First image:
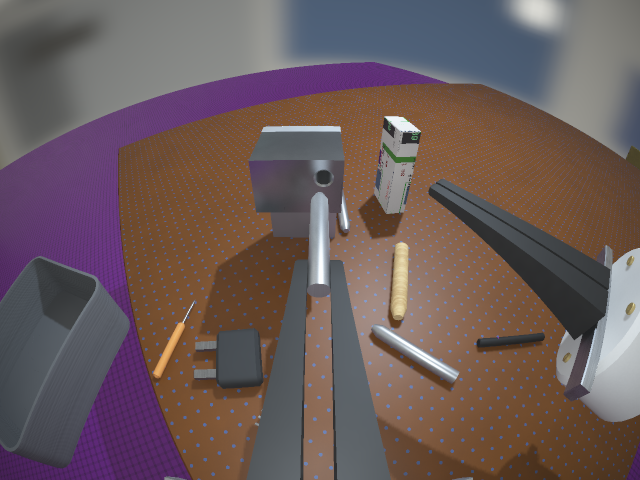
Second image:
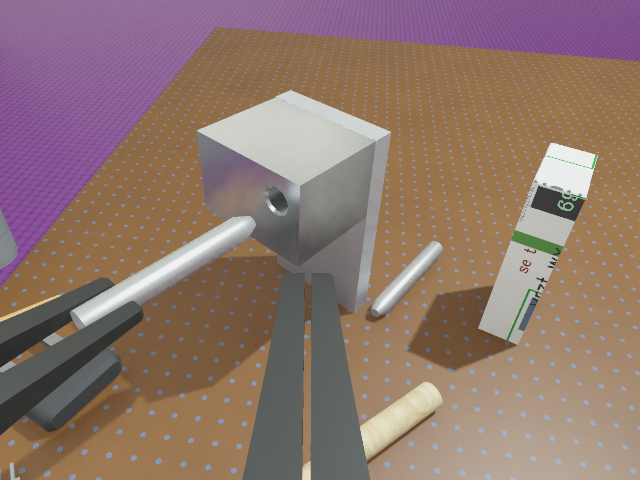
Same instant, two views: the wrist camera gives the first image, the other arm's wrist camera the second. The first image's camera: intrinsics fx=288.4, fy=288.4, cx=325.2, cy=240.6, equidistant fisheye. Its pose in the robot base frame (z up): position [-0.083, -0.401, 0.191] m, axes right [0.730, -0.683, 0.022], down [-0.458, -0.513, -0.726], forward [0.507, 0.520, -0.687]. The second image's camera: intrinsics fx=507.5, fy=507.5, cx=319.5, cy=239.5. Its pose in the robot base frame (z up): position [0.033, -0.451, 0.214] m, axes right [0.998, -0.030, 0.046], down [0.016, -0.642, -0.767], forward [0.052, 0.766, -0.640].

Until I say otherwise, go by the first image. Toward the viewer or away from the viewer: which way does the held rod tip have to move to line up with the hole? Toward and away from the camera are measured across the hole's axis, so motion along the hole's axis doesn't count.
Toward
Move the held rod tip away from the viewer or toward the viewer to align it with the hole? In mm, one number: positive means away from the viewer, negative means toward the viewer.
-5.5
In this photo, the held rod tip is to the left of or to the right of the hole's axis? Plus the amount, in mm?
Left, 2.7 mm
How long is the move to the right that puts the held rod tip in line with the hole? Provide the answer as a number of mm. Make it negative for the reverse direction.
+2.7
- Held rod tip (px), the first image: (319, 195)
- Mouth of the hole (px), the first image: (323, 178)
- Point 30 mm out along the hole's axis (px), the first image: (324, 206)
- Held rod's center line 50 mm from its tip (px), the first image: (319, 254)
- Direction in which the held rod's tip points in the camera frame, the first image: [-0.01, -0.69, 0.73]
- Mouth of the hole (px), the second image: (276, 201)
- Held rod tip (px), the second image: (251, 222)
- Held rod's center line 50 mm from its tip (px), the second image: (141, 287)
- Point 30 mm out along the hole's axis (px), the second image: (217, 235)
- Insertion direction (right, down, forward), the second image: [0.65, -0.46, 0.60]
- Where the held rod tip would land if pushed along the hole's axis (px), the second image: (271, 209)
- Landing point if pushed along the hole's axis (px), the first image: (319, 185)
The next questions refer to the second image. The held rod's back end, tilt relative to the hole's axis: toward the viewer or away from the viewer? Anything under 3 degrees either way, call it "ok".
ok
